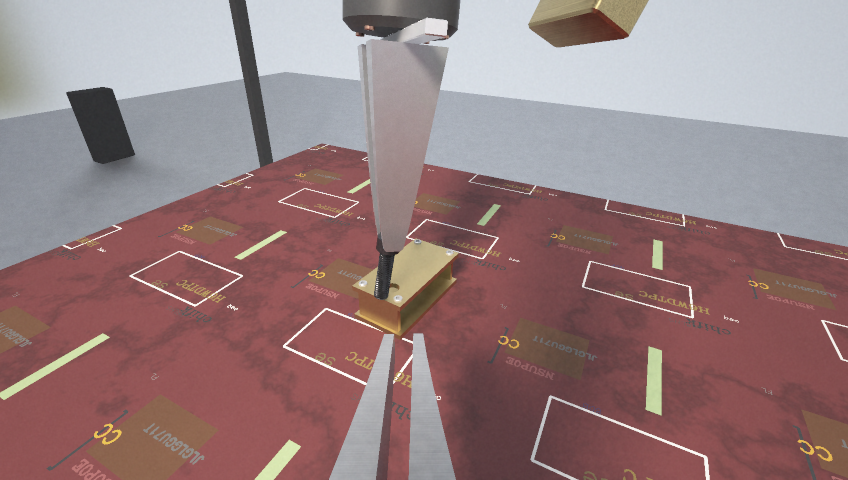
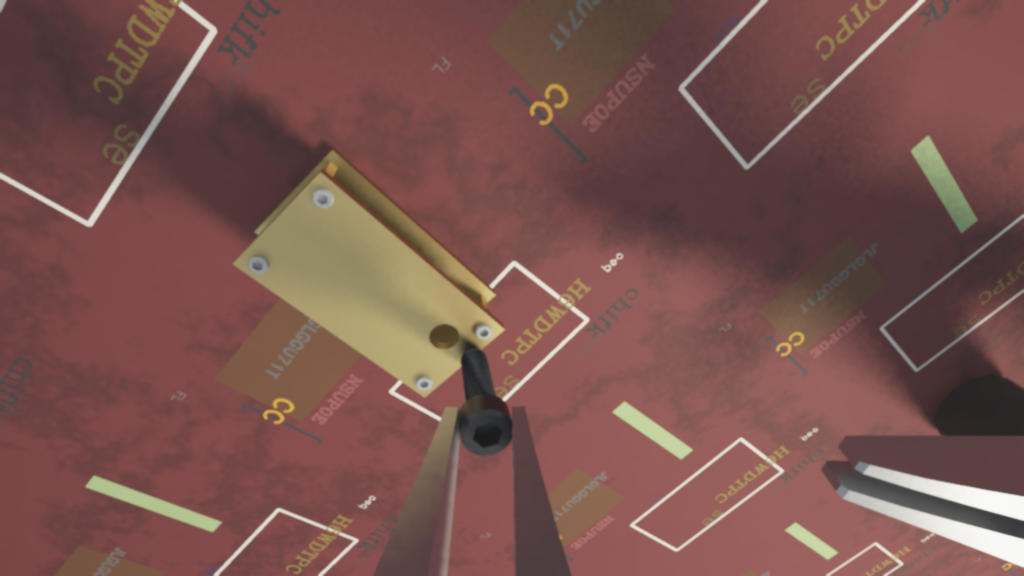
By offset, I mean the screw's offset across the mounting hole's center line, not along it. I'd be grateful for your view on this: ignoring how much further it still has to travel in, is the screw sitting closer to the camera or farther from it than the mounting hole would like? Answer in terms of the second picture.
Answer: farther

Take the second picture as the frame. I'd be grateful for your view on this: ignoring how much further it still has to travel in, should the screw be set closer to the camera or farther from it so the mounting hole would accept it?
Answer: closer

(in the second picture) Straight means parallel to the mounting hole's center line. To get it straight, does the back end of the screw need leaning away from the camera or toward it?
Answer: Away from the camera

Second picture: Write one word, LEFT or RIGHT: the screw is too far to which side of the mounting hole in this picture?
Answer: RIGHT
